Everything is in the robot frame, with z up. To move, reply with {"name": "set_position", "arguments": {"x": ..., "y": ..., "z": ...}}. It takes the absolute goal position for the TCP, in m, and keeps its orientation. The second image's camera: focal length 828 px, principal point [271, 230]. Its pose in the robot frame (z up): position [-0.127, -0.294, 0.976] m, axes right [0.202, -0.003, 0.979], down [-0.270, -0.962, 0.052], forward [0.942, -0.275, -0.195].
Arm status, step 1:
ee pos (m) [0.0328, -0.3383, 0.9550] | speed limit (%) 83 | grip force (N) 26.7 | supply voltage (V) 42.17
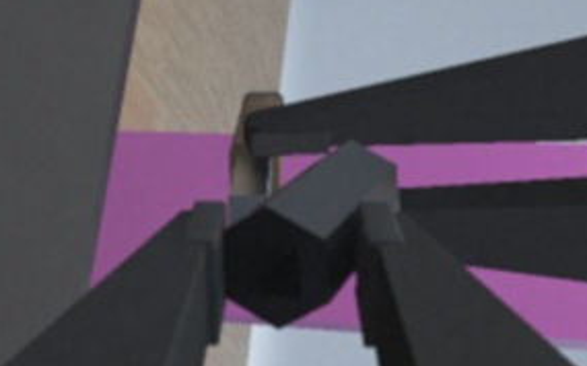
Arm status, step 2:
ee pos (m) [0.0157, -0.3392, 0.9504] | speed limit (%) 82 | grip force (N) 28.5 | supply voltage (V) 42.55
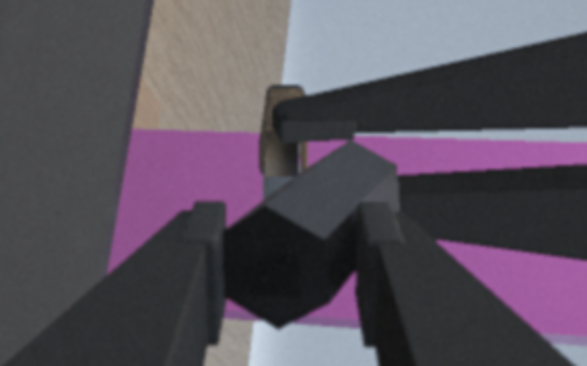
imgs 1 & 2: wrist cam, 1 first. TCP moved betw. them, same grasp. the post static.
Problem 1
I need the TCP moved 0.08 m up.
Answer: {"name": "set_position", "arguments": {"x": 0.0157, "y": -0.3392, "z": 1.0304}}
